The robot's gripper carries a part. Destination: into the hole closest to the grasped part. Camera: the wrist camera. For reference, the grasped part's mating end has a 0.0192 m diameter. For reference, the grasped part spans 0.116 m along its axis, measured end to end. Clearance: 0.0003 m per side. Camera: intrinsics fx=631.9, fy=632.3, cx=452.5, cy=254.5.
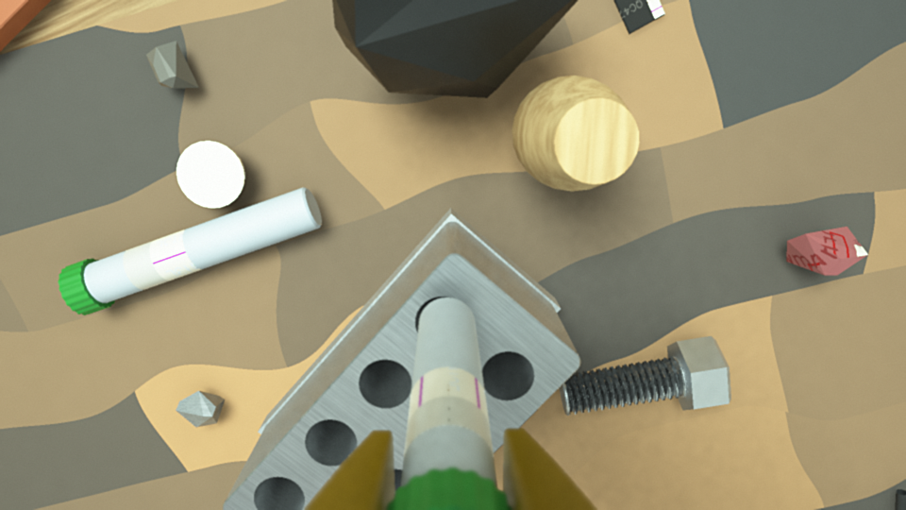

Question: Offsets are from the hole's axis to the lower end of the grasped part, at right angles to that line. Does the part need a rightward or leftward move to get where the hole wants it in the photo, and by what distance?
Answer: Leftward, 1.6 mm
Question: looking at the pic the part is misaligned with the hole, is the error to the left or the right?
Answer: to the right
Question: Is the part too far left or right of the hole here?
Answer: right
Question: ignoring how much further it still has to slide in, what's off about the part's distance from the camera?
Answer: it's too close
